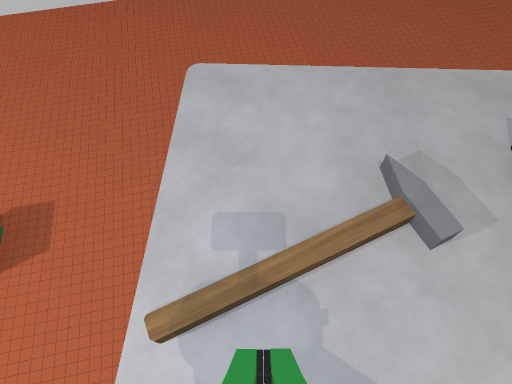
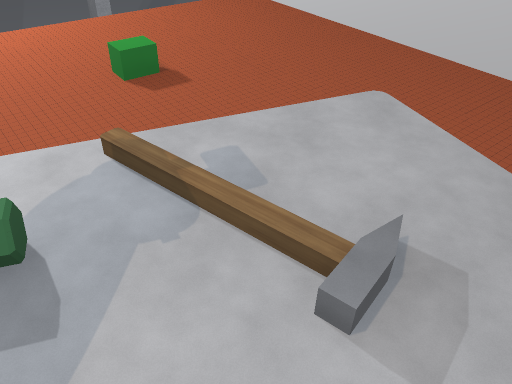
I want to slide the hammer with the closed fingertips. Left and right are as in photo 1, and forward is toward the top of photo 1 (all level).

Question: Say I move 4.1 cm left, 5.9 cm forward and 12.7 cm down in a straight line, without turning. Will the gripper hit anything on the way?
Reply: No
